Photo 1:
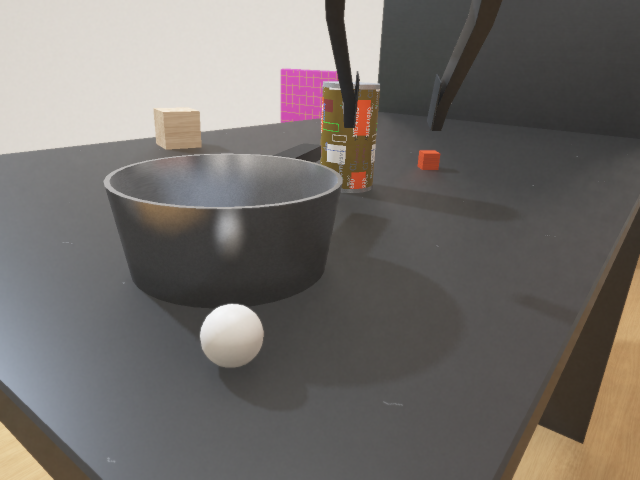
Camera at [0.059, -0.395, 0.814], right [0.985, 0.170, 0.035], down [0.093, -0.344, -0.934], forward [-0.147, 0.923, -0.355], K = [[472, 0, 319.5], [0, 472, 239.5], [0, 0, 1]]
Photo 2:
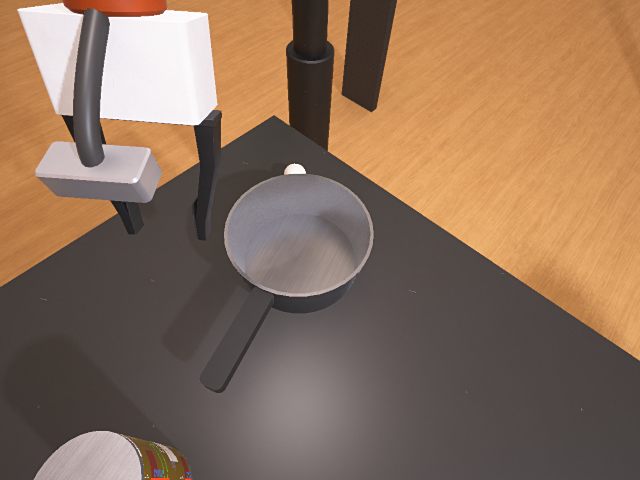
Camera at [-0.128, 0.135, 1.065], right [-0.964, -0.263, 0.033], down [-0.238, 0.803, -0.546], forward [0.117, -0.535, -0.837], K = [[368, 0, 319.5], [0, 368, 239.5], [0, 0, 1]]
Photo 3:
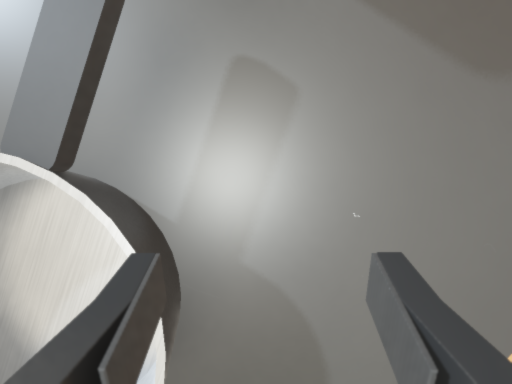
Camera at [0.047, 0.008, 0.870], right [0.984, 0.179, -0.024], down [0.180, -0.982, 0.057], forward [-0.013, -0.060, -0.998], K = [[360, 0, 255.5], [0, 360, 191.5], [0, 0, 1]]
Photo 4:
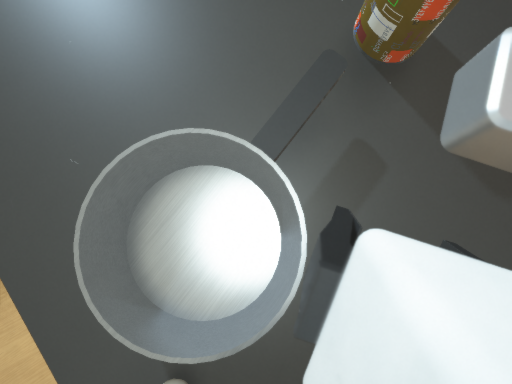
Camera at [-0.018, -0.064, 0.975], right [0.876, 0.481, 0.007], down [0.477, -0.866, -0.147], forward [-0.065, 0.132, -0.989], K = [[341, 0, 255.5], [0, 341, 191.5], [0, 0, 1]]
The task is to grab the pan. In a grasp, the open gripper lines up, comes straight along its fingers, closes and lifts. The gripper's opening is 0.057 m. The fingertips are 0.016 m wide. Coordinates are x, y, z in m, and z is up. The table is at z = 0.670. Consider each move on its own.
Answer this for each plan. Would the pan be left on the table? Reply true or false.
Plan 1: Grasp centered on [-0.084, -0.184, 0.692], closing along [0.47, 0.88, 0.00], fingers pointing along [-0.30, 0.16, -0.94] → true
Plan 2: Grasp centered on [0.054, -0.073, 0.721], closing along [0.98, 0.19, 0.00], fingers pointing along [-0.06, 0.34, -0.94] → true
